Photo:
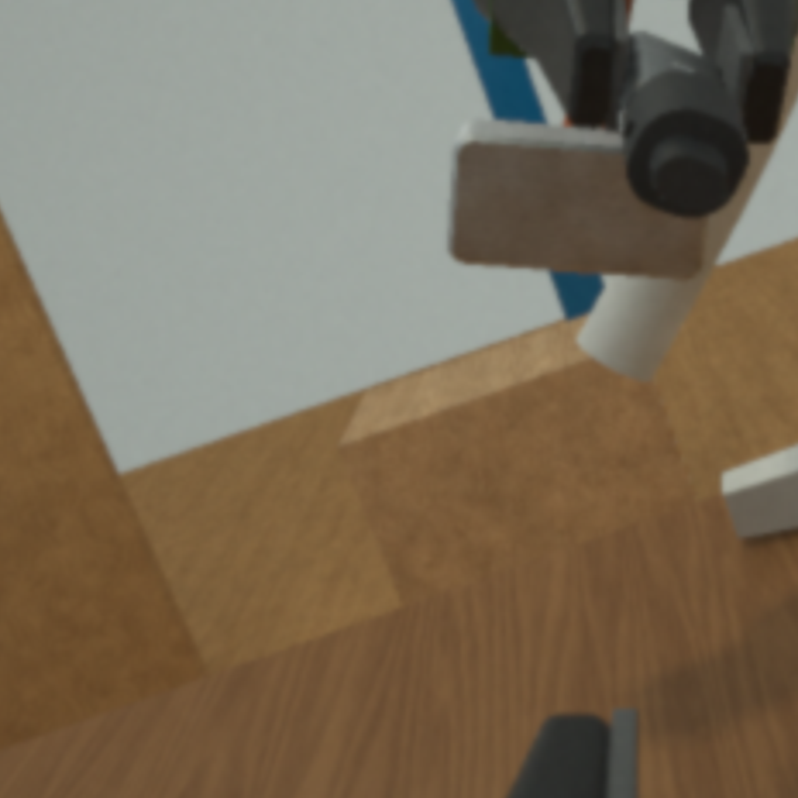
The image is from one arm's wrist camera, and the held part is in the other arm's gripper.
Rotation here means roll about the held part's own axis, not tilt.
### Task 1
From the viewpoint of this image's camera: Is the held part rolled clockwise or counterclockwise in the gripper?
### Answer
clockwise
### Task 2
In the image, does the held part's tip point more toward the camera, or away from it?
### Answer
toward
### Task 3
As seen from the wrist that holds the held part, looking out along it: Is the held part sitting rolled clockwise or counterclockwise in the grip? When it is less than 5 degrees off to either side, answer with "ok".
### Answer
counterclockwise
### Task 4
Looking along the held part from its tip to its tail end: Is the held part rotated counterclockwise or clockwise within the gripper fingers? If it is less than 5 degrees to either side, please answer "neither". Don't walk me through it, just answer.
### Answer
clockwise
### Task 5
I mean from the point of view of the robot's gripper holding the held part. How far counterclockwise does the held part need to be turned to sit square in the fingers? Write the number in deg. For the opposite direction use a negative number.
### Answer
-17
